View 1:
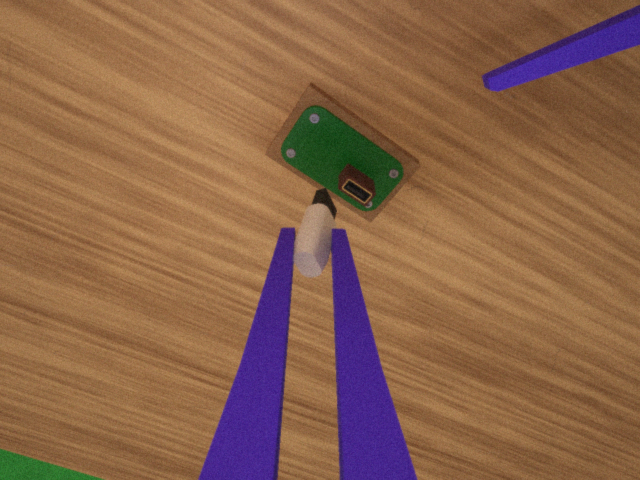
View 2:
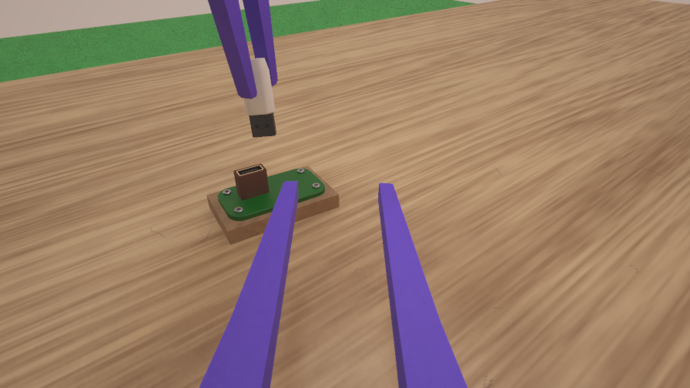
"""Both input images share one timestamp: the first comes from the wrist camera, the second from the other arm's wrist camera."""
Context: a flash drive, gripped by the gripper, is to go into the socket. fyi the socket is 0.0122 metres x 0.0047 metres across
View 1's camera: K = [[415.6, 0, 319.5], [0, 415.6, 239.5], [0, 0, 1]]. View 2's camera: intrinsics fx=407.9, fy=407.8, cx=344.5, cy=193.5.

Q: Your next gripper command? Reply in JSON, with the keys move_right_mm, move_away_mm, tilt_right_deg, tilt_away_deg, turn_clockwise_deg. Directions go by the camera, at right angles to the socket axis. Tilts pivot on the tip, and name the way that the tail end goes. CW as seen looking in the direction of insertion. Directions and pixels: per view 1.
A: {"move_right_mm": 12.8, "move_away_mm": 2.8, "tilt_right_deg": 8, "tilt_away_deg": -9, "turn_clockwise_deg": -32}

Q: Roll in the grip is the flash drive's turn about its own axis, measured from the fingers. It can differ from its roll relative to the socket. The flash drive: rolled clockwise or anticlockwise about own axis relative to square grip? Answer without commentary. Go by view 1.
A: anticlockwise
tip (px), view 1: [326, 200]
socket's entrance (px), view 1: [357, 191]
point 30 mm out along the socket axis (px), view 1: [359, 225]
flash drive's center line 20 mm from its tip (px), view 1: [317, 231]
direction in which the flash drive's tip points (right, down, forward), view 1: [0.19, -0.64, 0.74]
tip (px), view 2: [264, 135]
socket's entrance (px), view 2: [249, 170]
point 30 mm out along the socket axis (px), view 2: [241, 116]
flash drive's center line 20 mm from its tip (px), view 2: [258, 97]
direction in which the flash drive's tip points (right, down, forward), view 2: [0.09, 0.92, 0.38]
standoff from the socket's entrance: 15 mm
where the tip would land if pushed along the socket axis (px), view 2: [267, 160]
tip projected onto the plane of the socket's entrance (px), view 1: [328, 185]

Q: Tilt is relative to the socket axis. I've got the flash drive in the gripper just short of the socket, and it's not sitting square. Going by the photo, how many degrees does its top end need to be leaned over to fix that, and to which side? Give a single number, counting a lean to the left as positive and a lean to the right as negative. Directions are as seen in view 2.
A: -2°
